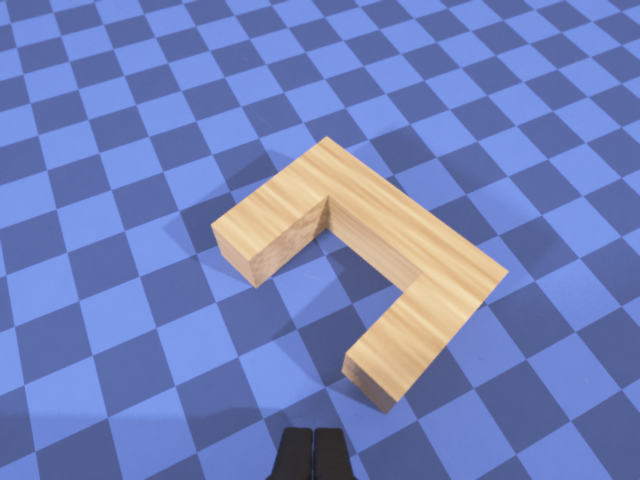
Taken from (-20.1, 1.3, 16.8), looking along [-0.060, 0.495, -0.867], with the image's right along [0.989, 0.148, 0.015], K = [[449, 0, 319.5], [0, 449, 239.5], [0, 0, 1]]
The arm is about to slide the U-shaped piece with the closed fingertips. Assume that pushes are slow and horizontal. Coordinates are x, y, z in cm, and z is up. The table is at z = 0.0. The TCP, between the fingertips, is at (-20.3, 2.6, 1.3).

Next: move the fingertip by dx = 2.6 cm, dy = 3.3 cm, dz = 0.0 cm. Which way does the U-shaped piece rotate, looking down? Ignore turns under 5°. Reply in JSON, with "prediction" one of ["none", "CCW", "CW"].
{"prediction": "CCW"}

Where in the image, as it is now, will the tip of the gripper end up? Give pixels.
(401, 362)

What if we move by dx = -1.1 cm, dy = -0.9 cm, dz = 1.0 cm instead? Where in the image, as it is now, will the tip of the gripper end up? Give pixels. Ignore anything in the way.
(270, 477)

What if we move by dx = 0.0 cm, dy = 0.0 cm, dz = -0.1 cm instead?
(312, 454)

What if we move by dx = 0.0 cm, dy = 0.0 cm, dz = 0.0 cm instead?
(311, 452)
